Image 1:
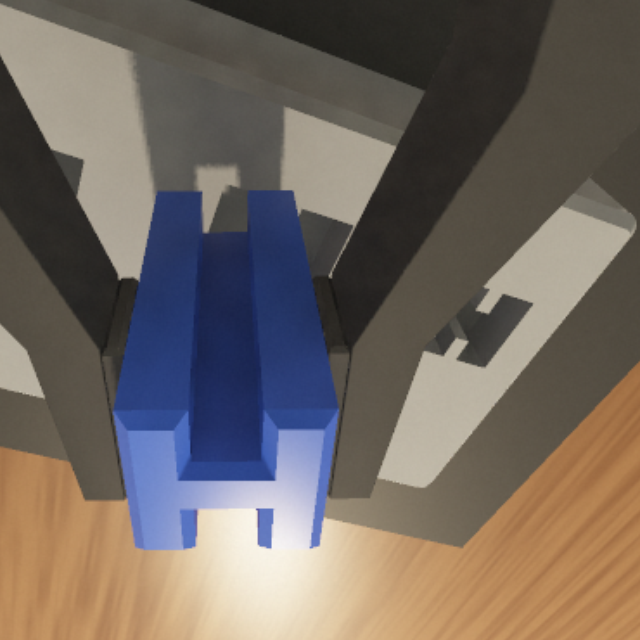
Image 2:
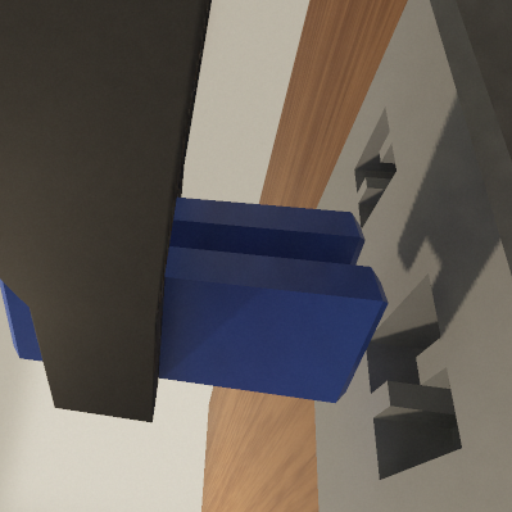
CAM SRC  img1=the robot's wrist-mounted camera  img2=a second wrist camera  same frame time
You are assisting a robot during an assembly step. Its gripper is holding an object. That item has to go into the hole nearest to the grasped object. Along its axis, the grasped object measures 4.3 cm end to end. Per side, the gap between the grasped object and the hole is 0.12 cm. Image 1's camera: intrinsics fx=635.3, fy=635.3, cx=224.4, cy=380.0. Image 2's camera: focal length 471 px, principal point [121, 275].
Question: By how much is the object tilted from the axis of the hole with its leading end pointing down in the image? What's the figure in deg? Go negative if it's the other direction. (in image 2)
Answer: 0
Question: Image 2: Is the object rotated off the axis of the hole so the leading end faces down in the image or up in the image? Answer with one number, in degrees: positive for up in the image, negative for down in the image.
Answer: 0
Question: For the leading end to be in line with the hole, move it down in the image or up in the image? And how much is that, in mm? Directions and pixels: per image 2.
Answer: down, 8.4 mm
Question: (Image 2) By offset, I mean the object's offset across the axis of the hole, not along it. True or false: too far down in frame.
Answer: False
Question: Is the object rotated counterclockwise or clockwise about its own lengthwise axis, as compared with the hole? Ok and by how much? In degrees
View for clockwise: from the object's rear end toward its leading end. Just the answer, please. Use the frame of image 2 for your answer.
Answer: counterclockwise, 19 deg
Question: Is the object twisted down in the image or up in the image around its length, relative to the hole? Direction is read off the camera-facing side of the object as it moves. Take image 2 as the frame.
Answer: up
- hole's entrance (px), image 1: [266, 263]
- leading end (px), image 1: [225, 247]
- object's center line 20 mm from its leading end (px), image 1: [225, 334]
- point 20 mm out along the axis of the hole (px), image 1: [274, 343]
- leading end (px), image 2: [352, 307]
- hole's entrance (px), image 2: [402, 382]
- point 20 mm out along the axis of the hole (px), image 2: [234, 360]
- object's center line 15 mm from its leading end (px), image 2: [230, 293]
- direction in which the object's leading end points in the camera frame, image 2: [0.98, 0.11, -0.15]
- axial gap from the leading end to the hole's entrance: 6.3 mm
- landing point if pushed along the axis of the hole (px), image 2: [407, 313]
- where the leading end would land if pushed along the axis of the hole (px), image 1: [225, 226]
